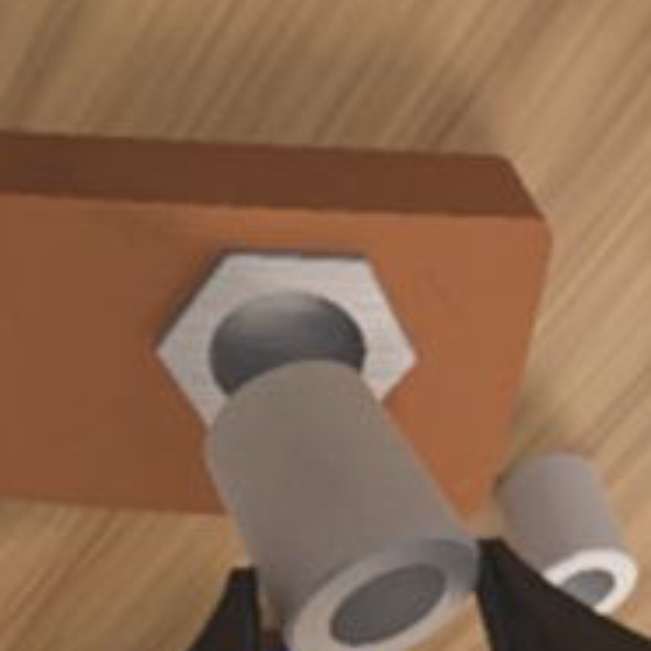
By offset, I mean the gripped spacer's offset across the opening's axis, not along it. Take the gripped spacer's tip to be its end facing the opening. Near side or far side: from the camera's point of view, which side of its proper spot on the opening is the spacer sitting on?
Near side

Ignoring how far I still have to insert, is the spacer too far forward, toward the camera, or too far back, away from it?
It's too far forward.

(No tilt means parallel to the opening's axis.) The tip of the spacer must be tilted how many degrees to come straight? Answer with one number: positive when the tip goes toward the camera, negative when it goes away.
-5°

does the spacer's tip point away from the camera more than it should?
no

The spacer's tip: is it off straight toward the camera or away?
Toward, by 5°.

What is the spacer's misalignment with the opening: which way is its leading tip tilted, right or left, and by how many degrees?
Left, 18 degrees

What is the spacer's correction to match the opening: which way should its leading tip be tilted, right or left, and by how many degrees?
Right, 18 degrees
